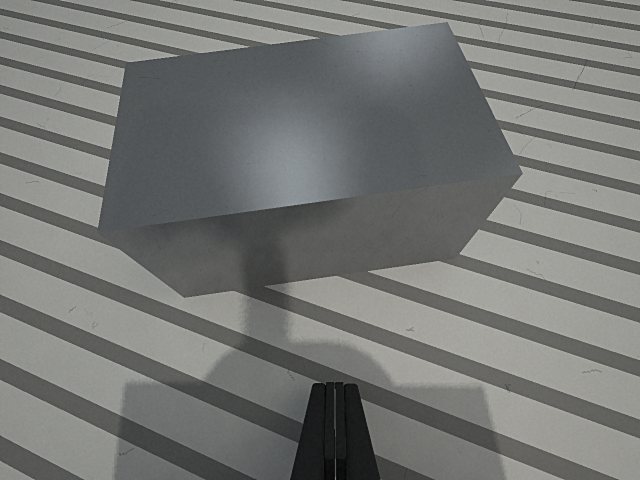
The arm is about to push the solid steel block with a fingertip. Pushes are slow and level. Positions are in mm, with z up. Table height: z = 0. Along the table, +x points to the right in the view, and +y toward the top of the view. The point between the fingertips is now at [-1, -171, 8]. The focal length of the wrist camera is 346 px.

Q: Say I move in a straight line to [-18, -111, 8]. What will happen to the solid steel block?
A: It slides, and turns clockwise by about 15° (seen from above).

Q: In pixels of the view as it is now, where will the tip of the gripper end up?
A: [287, 221]

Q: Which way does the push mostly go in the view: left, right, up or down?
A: up

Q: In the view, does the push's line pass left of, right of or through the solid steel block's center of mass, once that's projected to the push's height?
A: Left of it

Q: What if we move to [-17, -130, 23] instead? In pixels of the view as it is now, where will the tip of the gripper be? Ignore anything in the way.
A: [281, 250]
